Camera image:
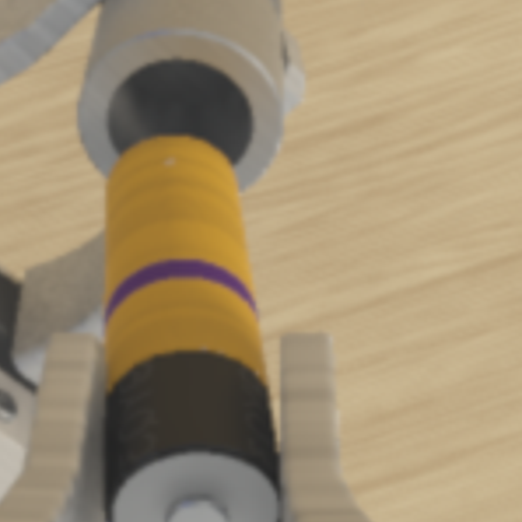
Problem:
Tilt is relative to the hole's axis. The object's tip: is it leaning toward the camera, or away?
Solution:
away

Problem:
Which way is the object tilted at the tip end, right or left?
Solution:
Left

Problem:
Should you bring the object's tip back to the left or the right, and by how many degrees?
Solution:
The right, 5.1°

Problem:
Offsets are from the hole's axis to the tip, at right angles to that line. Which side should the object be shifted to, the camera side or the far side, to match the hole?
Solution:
The camera side, 5 mm.

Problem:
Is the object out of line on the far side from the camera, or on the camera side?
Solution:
On the far side from the camera, 5 mm.

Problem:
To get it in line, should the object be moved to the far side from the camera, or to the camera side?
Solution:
To the camera side, 5 mm.
